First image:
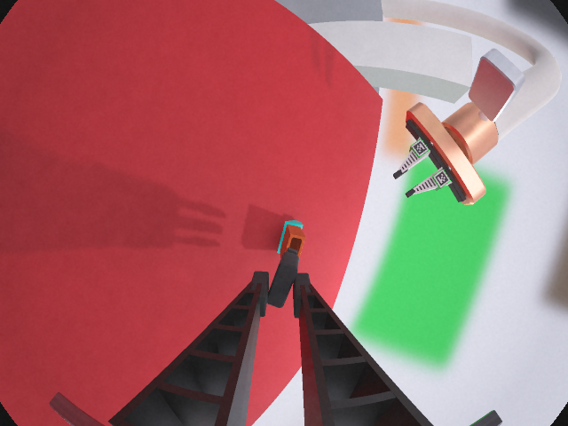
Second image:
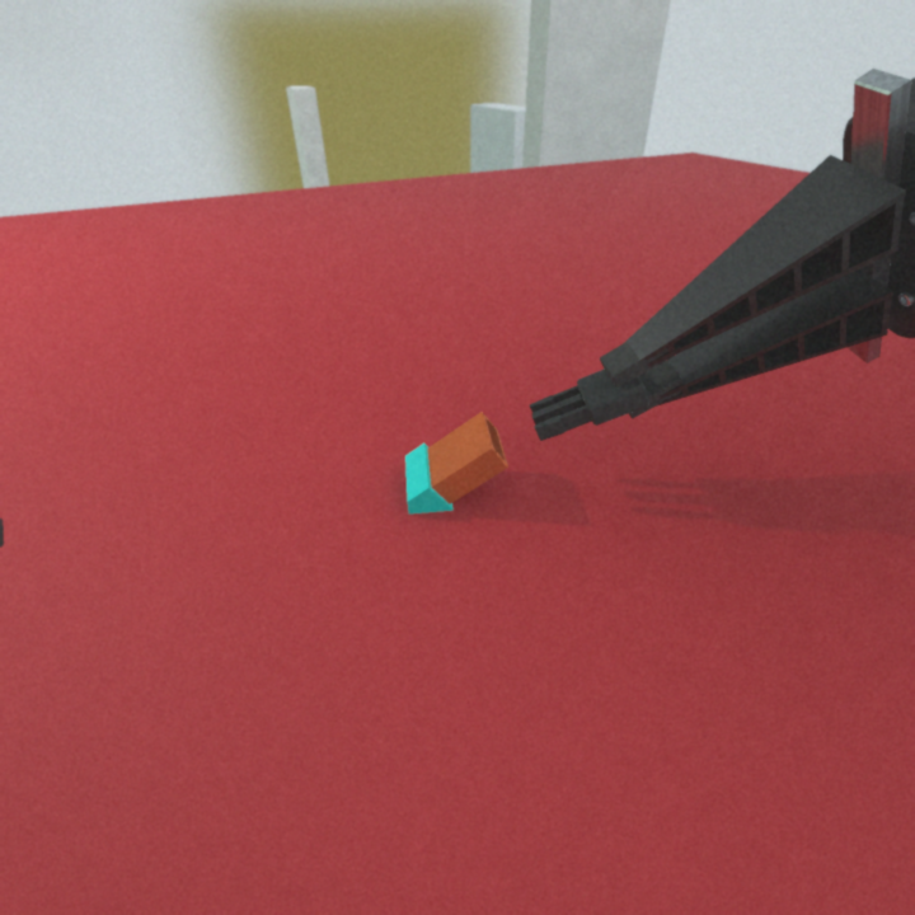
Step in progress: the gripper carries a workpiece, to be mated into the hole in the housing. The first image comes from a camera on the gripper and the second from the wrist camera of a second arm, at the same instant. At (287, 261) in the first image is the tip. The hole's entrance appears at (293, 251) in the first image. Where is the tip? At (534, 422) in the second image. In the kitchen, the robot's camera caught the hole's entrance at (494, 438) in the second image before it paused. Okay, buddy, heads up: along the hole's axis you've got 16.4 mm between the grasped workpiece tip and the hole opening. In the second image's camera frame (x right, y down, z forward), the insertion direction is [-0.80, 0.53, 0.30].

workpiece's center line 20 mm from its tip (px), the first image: (285, 271)
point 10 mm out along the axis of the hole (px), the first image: (295, 256)
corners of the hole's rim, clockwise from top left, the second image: (485, 417), (495, 429), (505, 460), (493, 448)
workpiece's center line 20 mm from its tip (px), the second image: (582, 403)
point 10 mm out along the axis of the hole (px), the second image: (515, 424)
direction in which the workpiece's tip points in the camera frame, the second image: [-0.90, 0.36, 0.25]
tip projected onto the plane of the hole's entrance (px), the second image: (501, 444)
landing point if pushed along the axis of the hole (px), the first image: (286, 252)
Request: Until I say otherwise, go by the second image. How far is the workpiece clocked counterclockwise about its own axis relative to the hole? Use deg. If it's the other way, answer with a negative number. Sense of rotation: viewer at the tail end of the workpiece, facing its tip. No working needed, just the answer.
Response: -5
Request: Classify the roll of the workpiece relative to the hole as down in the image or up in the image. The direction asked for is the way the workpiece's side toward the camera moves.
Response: up
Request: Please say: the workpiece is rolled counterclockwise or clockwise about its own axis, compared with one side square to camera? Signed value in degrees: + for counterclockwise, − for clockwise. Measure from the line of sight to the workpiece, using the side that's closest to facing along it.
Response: 32
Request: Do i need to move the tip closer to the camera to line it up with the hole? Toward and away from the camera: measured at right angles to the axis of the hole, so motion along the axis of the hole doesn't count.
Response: yes
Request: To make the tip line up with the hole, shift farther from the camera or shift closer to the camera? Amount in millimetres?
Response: 4.4 mm closer
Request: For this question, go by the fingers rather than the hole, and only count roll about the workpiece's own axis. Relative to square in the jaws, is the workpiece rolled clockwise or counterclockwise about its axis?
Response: clockwise
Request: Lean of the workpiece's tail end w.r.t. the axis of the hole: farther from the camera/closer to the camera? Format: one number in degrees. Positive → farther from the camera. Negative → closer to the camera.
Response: 3
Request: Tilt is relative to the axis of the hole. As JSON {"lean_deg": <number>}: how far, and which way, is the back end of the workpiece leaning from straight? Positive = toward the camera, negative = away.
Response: {"lean_deg": -3}
